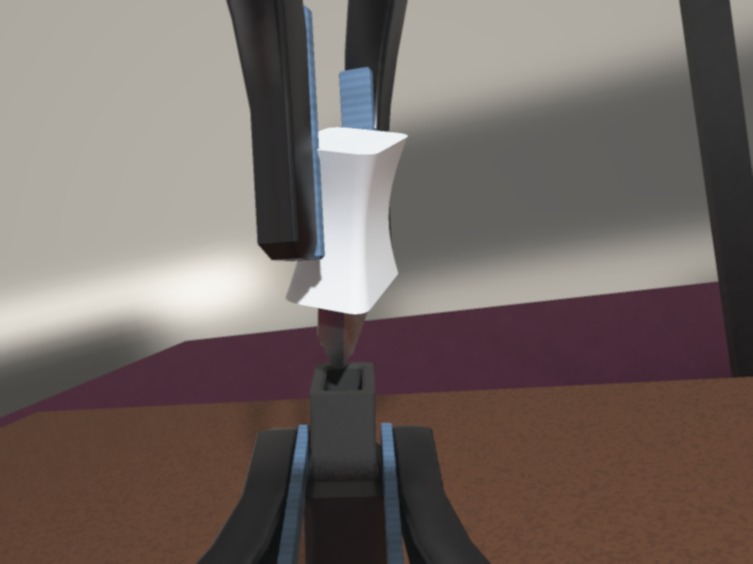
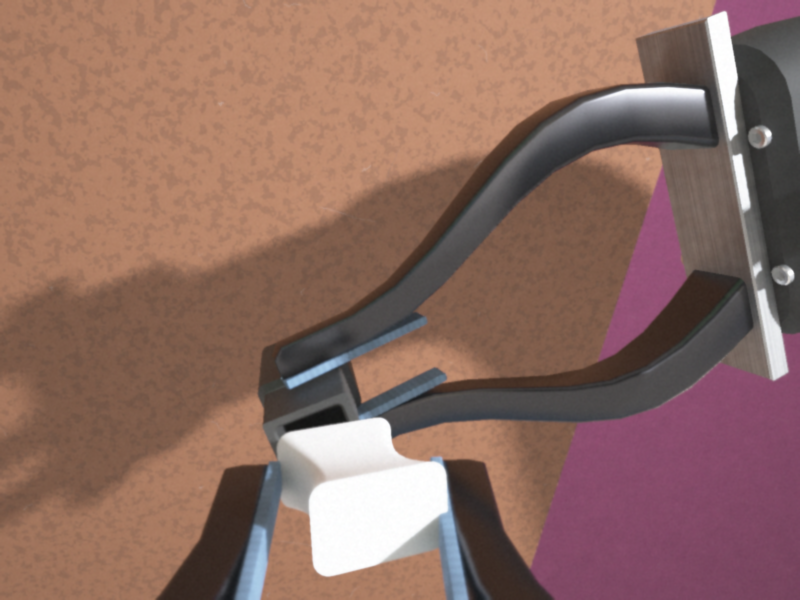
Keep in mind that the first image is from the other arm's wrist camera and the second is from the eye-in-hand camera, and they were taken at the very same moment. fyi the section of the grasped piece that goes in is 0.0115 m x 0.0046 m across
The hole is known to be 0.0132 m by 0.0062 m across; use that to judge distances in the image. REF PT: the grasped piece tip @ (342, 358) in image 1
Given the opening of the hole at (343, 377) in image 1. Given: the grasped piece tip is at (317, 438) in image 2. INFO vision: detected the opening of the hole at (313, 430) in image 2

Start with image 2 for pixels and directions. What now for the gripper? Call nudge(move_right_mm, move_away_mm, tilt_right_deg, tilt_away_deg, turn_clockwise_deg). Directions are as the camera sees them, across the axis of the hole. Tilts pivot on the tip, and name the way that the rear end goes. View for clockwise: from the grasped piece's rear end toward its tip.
nudge(-0.5, 0.0, -12, 7, -19)
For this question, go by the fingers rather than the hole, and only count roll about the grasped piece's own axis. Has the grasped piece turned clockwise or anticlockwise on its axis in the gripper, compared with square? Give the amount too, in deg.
Anticlockwise, 2 degrees
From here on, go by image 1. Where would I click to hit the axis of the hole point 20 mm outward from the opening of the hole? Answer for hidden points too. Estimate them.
(340, 256)
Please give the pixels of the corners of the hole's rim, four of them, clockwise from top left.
(327, 366), (362, 365), (362, 389), (322, 390)
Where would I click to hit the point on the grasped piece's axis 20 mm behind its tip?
(346, 242)
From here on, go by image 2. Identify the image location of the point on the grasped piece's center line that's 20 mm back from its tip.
(348, 477)
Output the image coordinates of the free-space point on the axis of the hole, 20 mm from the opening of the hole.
(318, 485)
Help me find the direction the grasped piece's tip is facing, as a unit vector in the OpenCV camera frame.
[-0.36, -0.11, 0.93]
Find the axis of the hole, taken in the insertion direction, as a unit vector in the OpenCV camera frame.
[-0.16, -0.25, 0.95]
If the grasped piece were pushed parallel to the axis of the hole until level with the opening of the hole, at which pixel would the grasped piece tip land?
(316, 430)
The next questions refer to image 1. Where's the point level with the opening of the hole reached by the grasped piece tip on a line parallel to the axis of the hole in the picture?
(342, 378)
